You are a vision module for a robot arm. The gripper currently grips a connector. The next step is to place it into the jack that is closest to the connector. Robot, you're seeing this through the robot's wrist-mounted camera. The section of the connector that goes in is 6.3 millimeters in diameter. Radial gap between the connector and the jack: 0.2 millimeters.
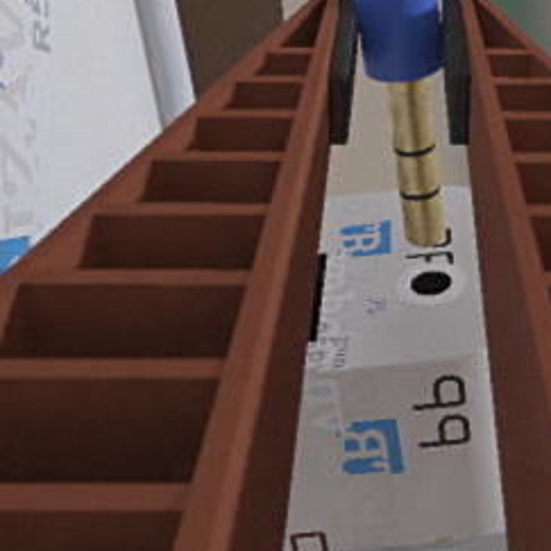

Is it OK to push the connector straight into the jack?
Yes. It's lined up and straight, so slide it straight in.

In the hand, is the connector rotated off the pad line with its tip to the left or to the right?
Right
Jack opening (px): (430, 283)
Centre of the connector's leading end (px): (425, 239)
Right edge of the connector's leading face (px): (439, 238)
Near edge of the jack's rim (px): (432, 296)
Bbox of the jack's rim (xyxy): [410, 270, 451, 296]
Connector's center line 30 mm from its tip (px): (404, 65)

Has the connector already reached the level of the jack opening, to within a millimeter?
No
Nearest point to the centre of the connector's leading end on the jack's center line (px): (425, 240)
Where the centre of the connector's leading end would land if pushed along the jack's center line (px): (431, 282)
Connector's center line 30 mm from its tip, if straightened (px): (403, 65)
